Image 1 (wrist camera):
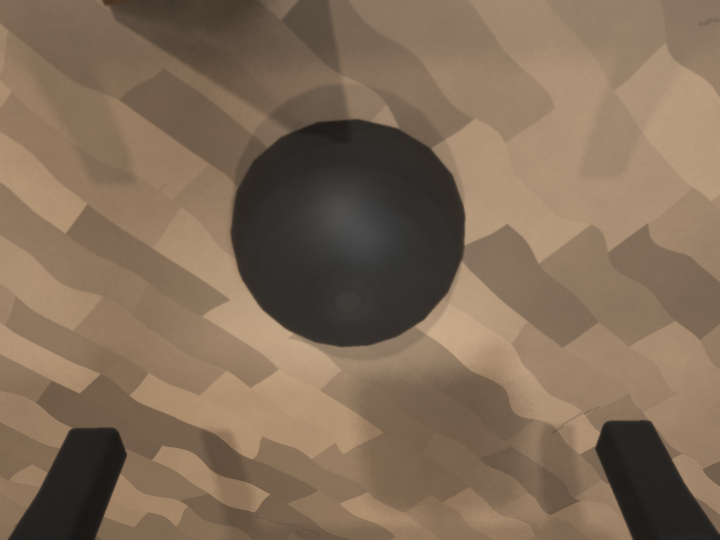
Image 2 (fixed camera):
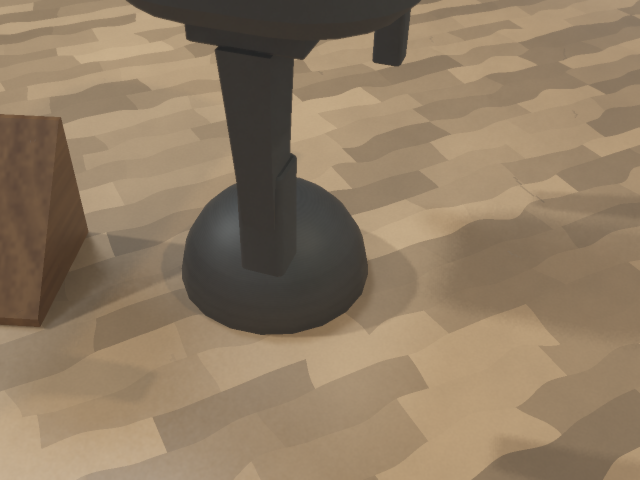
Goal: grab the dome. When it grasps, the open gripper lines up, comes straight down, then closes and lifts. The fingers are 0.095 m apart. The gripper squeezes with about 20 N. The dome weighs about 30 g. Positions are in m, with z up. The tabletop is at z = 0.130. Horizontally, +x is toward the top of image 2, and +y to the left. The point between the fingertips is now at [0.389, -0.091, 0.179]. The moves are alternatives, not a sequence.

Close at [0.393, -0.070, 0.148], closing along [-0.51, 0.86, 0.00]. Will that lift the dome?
No.

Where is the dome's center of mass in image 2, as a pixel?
[274, 240]

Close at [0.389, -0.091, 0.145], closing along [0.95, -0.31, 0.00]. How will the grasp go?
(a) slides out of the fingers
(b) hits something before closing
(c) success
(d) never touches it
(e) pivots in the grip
a
